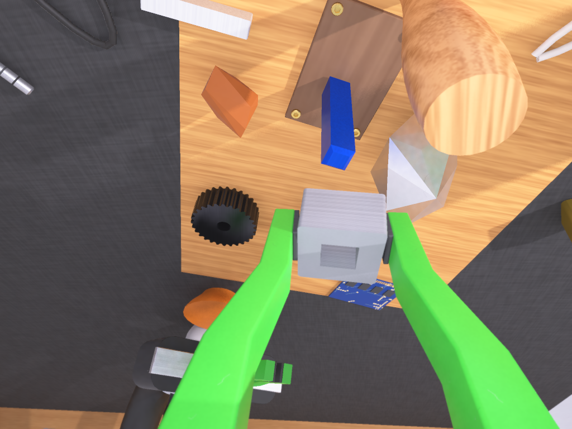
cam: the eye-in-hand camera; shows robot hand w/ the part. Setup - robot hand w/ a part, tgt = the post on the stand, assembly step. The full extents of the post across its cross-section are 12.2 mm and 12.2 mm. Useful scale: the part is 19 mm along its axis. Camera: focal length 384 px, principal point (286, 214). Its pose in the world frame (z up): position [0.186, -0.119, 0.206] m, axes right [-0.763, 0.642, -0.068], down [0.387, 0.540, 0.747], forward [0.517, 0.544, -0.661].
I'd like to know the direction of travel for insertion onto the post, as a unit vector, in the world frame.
[0.00, 0.00, -1.00]

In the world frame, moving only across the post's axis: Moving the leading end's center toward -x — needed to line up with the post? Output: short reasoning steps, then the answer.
Move to the right ≈ -0.5 mm, along [-0.84, 0.54, 0.00]
Move further from the camera ≈ 5.9 mm, along [0.54, 0.84, 0.00]
x: -0.5 × -0.84 + 5.9 × 0.54 = 3.6 mm
=> No

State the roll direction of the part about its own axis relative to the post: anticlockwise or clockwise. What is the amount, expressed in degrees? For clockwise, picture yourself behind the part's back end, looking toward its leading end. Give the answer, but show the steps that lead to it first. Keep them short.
Across its leading end, its midline runs from (303, 214) to (379, 221)
Matched to the post, that would run from (305, 206) to (375, 229)
So it's rolled about 19° anticlockwise
=> Anticlockwise, 19°

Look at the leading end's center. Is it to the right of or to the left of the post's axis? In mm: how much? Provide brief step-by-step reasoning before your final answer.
Leading end at (341, 218), post at (338, 160)
Gap along the axis ≈ 40.2 mm
Pushed straight on, it lands at (338, 150)
Its miss has a component of 1.1 px to the right
Scale that way ≈ 2.22 px/mm
Offset = 1.1 / 2.22 = 0.5 mm
=> Right, 0.5 mm

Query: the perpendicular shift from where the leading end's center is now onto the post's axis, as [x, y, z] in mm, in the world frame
[3.6, 4.7, 0.0]

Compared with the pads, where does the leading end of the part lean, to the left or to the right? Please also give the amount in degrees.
Right, 4°

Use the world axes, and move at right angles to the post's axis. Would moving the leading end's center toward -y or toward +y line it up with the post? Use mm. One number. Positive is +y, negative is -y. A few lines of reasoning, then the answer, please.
Move to the right ≈ -0.5 mm, along [-0.84, 0.54, 0.00]
Move further from the camera ≈ 5.9 mm, along [0.54, 0.84, 0.00]
y: -0.5 × 0.54 + 5.9 × 0.84 = 4.7 mm
=> 4.7

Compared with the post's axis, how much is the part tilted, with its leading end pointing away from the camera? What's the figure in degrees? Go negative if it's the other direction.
2

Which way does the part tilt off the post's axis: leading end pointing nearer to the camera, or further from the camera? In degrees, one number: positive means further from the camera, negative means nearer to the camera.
2

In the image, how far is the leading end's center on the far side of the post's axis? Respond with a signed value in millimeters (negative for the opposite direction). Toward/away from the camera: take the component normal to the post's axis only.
-5.9

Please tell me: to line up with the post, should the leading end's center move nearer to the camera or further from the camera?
Further
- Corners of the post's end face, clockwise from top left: (333, 151), (349, 156), (342, 169), (326, 164)
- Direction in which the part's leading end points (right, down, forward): [0.14, -0.73, 0.67]
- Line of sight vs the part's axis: 47°
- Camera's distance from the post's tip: 18.0 cm
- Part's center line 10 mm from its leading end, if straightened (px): (341, 238)
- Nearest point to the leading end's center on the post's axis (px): (340, 228)
